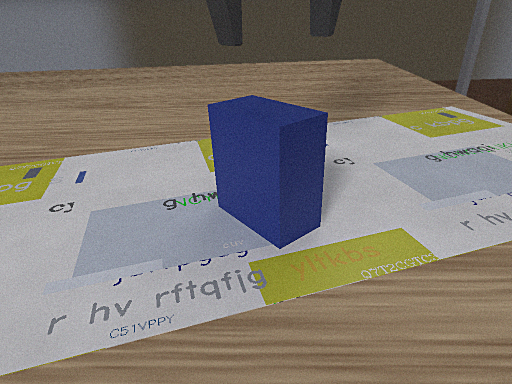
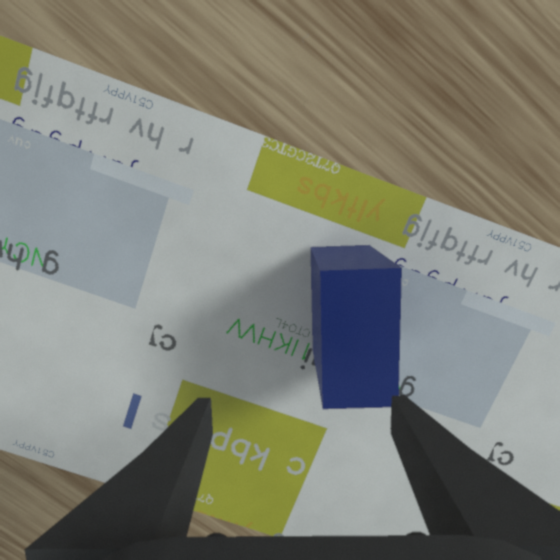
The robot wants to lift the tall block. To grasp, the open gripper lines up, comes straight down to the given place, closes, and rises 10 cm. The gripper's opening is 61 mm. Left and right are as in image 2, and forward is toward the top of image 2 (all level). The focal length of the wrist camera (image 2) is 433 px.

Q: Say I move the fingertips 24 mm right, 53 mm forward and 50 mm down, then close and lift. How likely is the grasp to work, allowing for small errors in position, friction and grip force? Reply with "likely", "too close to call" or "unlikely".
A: too close to call

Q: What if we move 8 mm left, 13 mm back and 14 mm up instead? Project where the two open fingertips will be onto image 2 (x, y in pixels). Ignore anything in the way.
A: (182, 476) and (375, 474)

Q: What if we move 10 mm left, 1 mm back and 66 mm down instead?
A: (214, 346) and (338, 345)

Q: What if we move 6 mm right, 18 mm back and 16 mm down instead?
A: (236, 436) and (393, 434)

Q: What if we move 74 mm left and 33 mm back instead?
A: (9, 496) and (177, 495)

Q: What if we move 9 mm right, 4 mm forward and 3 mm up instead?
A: (236, 410) and (420, 408)

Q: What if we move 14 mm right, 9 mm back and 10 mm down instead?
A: (255, 424) and (421, 422)

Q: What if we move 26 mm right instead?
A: (289, 415) and (468, 413)

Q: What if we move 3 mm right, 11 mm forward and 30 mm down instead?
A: (230, 351) and (381, 349)
